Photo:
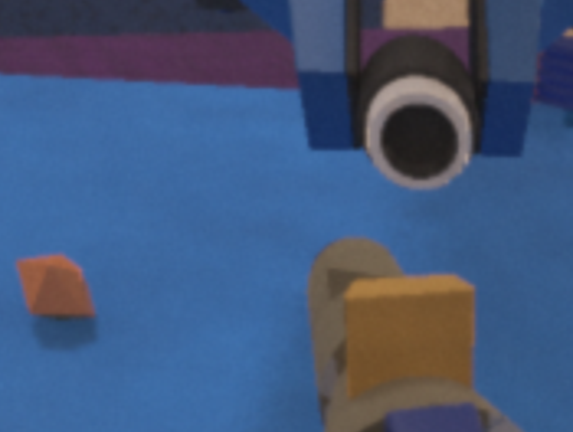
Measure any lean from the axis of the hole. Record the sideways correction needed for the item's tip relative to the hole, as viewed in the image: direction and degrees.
Right, 10°
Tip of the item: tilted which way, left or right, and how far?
10° to the left
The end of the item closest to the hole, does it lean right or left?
It leans left.
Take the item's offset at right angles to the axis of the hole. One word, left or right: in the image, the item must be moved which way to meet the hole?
right
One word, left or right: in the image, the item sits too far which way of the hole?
left
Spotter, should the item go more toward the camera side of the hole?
Yes
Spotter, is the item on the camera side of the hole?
No
